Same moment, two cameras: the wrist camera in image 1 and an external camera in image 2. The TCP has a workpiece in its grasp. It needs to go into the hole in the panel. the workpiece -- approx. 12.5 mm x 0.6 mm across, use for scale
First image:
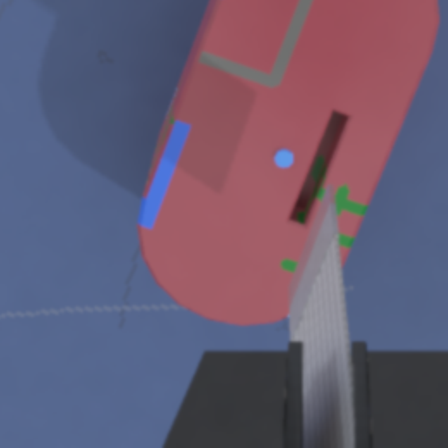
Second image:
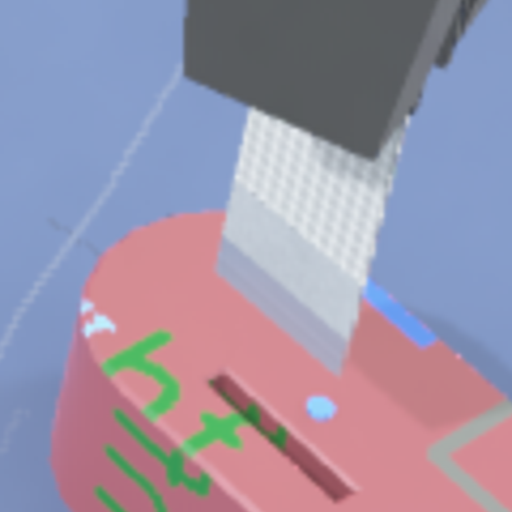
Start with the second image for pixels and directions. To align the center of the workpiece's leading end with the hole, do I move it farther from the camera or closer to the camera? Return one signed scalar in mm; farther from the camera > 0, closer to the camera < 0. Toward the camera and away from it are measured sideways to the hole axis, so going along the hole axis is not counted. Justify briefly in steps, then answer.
The second image: tip at (278, 321), hole at (280, 433)
The first image: tip at (310, 236), hole at (318, 169)
Let g be the gap along the axis, d the offset away from the second image's camera, and s the offset to the right in the second image
s ≈ -2.4 mm
In the second image it looks 7.7 mm out along the axis: 0.67 g + 0.74 d + 0.01 s = 7.7
In the first image it looks -0.8 mm across the axis (right is positive): -0.97 d - 0.24 s = -0.8
Solving: g = 10.0 mm, d = 1.4 mm
=> -1.4
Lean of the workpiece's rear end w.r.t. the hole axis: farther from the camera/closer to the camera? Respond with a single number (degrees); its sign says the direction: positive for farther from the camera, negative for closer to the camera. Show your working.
If it were straight, the workpiece would be seen about 44° from end-on
It's seen about 42° from end-on
Its rear end leans 44 - 42 = 2° closer to the camera, so its tip points farther from the camera
=> -2
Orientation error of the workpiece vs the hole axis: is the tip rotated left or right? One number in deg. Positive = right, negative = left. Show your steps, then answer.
Tip at (278, 321)
10 mm back along its center line: (299, 228)
If it were straight, that would be at (305, 226)
The difference has a component of 4.4 px left
At about 14.52 px/mm, that's 4.4 / 14.52 = 0.3 mm
Its rear end leans asin(0.3 / 10) = 2° that way, so its tip points right
=> 2
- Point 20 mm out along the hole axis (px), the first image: (318, 263)
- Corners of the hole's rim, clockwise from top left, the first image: (332, 111), (349, 117), (304, 226), (288, 220)
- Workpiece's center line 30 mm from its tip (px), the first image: (324, 425)
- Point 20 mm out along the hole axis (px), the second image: (335, 248)
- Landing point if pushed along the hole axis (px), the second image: (252, 410)
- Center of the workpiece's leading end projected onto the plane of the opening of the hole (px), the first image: (311, 192)
